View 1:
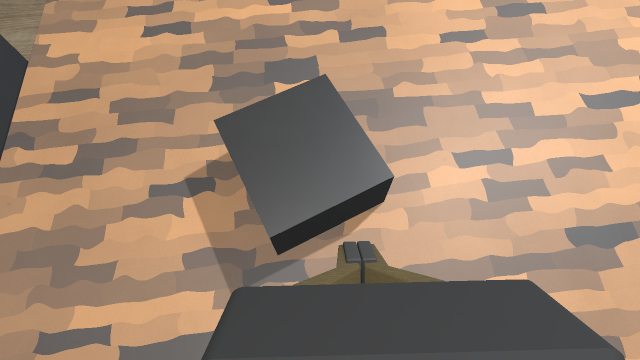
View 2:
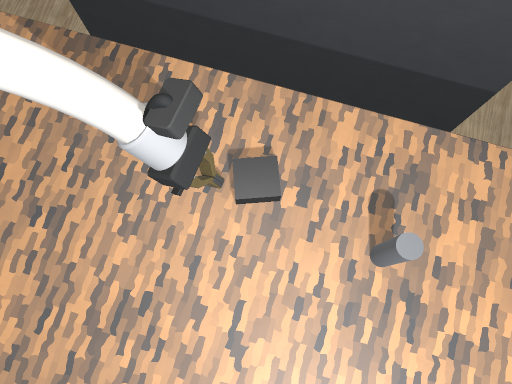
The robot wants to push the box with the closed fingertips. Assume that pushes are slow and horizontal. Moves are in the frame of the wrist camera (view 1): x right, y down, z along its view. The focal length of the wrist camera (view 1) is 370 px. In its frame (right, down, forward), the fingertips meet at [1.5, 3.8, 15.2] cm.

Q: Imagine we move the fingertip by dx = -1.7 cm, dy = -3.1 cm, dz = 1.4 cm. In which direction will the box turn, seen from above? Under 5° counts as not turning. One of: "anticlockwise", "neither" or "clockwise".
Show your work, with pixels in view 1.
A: The push goes from [356, 271] to [316, 195].
In view 1, it goes mostly up.
The center of mass is at [302, 162].
The push's line passes through the center of mass.
Pushing up, through the center of mass, slides it with almost no turn.
Answer: neither
